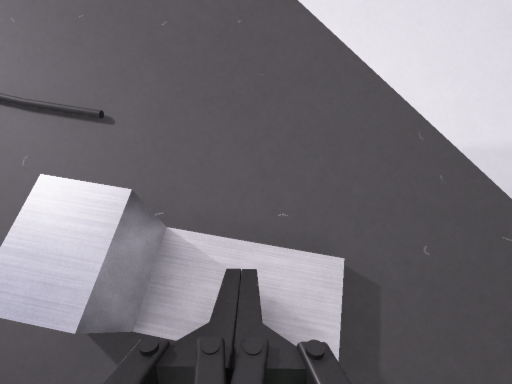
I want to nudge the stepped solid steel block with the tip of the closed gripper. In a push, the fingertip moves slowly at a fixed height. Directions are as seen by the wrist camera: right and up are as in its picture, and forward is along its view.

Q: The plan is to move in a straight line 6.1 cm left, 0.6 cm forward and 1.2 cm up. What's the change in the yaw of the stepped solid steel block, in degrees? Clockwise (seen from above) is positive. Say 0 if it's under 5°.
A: 0
